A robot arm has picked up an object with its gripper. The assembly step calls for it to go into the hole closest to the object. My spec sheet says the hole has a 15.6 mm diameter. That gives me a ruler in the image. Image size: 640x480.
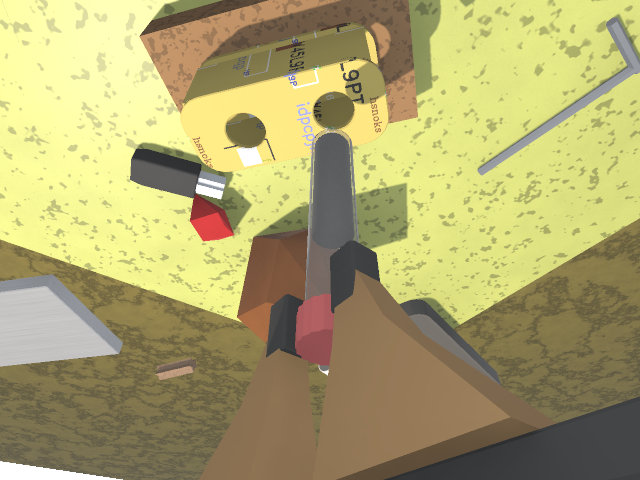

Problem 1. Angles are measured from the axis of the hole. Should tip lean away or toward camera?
away
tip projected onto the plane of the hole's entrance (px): (330, 108)
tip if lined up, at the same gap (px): (336, 147)
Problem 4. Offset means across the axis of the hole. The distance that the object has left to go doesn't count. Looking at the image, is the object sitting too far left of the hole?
Yes
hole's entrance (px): (334, 111)
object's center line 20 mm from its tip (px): (332, 183)
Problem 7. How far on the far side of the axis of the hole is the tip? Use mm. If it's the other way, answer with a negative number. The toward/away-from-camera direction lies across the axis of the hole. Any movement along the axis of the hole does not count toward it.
-1
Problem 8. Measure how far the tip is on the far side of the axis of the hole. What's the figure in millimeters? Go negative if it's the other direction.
-1
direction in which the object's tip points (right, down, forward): [0.01, -0.74, 0.67]
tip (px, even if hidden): (331, 144)
